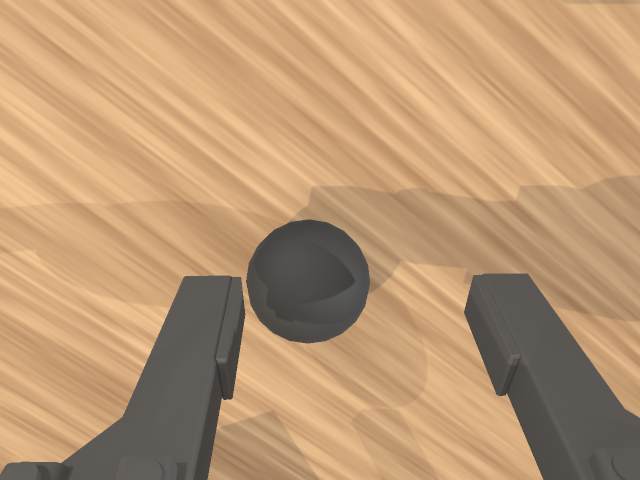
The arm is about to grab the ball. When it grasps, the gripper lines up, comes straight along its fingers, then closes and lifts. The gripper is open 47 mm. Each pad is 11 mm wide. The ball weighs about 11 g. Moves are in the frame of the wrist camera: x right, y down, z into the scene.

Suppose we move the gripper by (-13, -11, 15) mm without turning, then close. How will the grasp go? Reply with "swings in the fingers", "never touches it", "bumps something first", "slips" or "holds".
slips

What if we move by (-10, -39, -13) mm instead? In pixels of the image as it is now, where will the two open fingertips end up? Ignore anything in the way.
(176, 88) and (434, 89)

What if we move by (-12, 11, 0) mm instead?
(185, 346) and (410, 343)
